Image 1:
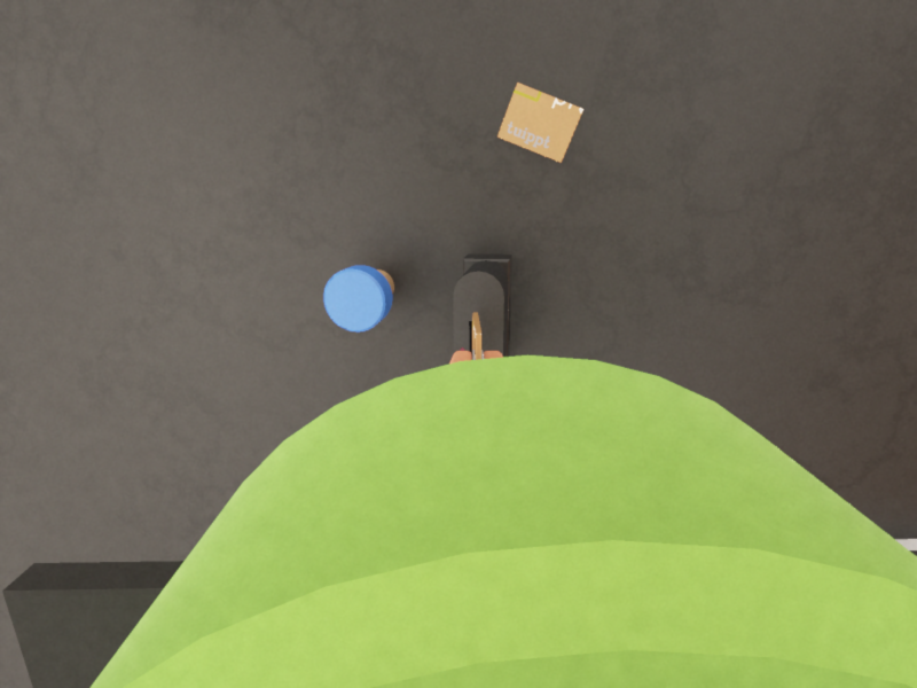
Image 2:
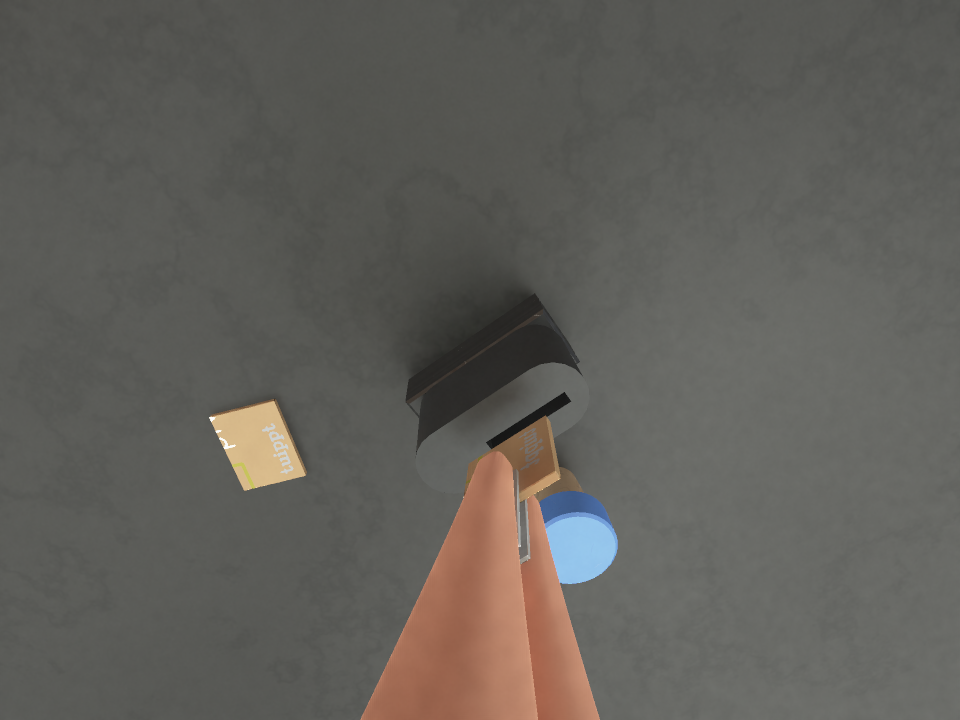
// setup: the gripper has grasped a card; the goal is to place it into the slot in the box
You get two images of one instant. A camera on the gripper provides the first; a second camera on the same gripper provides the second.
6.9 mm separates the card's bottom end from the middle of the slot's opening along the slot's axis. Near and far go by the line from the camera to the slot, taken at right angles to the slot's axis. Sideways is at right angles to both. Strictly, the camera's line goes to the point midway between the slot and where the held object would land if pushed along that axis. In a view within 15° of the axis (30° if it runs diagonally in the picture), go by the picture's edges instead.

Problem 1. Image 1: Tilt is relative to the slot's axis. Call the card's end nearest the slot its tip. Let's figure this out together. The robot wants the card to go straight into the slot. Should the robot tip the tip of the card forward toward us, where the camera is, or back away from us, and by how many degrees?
Forward toward us, 4 degrees.
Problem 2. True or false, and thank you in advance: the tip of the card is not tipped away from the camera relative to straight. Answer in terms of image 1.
False
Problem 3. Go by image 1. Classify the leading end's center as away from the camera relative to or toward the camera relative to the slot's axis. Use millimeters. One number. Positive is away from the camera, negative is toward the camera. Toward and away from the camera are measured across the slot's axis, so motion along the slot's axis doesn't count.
-6.2
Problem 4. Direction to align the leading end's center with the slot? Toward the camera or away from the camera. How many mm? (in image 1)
away, 6.2 mm
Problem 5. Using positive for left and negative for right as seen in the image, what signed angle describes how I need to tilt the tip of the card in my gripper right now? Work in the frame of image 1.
-8°
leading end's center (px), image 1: (475, 341)
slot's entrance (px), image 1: (473, 350)
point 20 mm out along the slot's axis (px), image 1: (467, 366)
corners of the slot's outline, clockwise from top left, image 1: (469, 321), (477, 321), (477, 378), (469, 378)
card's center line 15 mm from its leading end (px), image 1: (476, 352)
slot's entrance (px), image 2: (528, 422)
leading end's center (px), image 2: (508, 442)
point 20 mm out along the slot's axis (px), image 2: (539, 461)
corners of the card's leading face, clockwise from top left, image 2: (468, 463), (545, 415), (550, 421), (473, 469)
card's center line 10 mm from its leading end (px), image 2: (508, 459)
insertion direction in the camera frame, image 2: [-0.05, -0.37, 0.93]
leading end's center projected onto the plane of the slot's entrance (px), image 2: (506, 429)
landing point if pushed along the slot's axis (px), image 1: (476, 336)
